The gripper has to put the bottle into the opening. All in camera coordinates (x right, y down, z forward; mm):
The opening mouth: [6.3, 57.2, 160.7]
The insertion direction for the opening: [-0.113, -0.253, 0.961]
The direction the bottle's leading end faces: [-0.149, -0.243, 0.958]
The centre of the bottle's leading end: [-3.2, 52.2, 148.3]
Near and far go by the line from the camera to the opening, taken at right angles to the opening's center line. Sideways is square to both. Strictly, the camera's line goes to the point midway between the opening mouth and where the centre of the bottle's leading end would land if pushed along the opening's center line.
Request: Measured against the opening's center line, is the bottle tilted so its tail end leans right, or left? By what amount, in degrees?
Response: 2.1° right
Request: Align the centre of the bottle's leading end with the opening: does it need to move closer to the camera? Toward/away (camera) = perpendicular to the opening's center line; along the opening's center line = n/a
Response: no
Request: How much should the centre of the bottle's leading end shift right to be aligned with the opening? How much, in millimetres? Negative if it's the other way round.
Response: 9.0
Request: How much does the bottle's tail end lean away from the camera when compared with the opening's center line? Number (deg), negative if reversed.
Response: -0.1
